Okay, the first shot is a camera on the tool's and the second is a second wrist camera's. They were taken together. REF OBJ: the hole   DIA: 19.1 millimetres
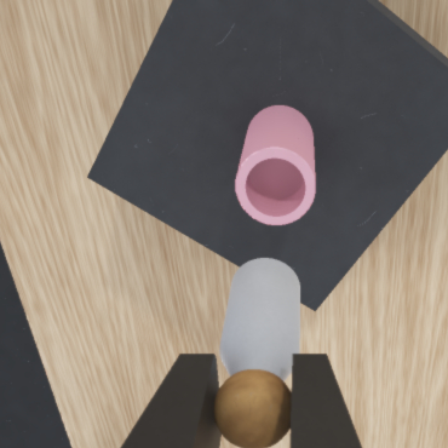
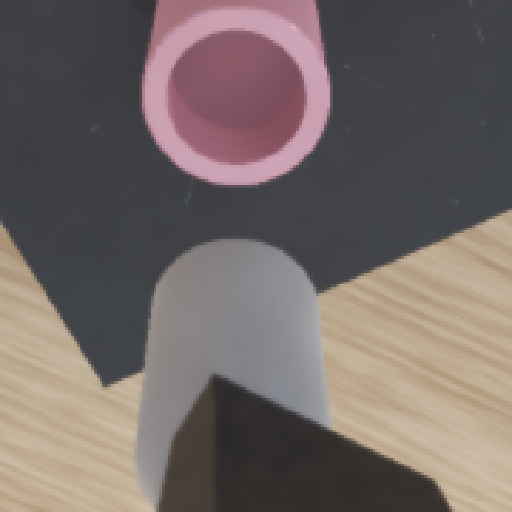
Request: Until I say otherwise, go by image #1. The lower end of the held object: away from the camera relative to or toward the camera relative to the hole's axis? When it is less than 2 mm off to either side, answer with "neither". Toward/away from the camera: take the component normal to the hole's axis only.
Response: neither
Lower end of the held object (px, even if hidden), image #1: (265, 288)
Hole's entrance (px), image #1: (275, 188)
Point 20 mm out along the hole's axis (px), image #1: (273, 213)
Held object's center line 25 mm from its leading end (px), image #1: (260, 349)
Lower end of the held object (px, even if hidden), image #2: (235, 312)
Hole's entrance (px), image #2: (236, 98)
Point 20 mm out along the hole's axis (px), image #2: (236, 151)
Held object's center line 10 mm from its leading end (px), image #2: (234, 362)
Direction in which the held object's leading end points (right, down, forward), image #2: [-0.05, -0.46, 0.89]
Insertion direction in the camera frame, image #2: [-0.05, -0.46, 0.89]
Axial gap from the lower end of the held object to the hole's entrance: 63 mm
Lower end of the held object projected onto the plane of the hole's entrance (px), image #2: (236, 98)
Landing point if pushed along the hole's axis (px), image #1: (275, 188)
